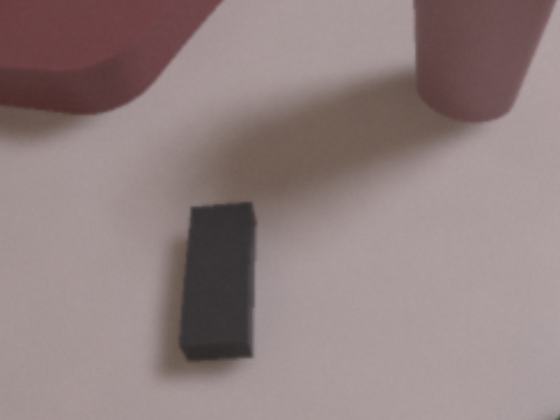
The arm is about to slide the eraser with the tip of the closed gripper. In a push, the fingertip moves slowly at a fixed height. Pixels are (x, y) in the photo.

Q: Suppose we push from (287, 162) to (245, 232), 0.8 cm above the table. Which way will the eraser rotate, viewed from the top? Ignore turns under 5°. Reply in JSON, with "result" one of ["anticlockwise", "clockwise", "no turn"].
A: {"result": "no turn"}
